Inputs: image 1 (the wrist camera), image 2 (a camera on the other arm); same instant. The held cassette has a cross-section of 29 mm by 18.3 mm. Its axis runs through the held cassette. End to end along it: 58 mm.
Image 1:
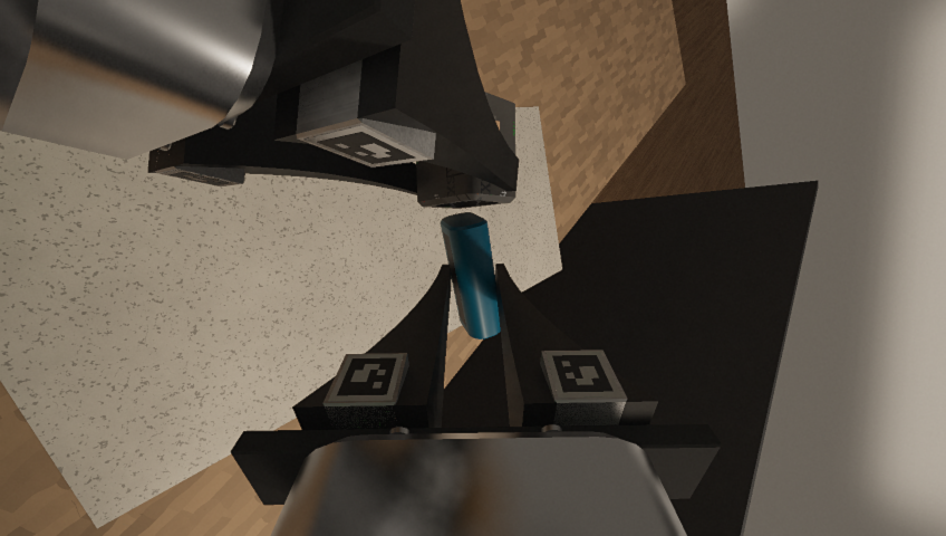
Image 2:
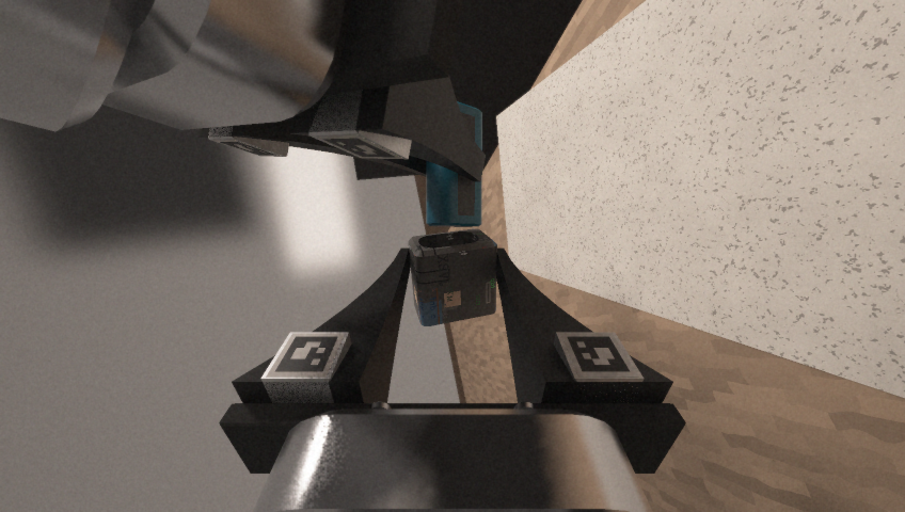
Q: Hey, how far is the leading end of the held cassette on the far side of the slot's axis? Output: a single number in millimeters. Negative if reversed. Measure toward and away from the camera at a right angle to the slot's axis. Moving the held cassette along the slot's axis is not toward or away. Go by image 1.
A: 2.7
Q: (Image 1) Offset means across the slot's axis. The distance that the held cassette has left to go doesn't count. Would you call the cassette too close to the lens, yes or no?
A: No
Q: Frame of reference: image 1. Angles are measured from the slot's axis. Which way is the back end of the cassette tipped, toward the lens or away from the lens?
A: Away from the lens
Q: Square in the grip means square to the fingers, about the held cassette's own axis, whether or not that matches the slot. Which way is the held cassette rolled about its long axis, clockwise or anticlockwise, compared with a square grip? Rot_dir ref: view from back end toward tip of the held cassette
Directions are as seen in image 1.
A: clockwise
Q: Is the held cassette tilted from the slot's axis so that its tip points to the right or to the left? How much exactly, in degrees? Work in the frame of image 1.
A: 9° left
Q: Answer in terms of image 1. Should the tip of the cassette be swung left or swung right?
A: It should be swung right.
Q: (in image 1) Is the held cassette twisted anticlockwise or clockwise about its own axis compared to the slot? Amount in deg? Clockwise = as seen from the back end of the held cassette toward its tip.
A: 23° anticlockwise
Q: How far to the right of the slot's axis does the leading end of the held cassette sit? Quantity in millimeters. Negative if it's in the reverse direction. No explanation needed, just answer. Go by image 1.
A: -2.1
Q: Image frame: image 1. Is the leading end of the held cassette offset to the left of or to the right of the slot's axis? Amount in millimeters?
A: 2.1 mm left
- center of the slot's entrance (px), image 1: (466, 204)
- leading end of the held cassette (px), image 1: (462, 219)
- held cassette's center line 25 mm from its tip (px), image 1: (470, 267)
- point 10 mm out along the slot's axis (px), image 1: (466, 226)
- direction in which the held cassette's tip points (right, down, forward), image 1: [-0.16, -0.91, -0.38]
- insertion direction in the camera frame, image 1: [-0.02, -0.99, -0.10]
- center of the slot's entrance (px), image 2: (448, 239)
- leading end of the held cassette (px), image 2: (454, 226)
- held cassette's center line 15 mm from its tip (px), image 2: (454, 196)
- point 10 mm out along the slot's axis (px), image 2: (447, 220)
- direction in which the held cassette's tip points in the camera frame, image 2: [0.00, 1.00, 0.06]
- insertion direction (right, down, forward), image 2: [0.04, 0.93, 0.38]
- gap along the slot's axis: 6.4 mm
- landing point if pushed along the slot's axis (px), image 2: (455, 238)
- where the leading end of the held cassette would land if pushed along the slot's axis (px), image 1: (461, 205)
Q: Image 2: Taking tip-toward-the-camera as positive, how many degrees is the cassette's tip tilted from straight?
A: 19 degrees
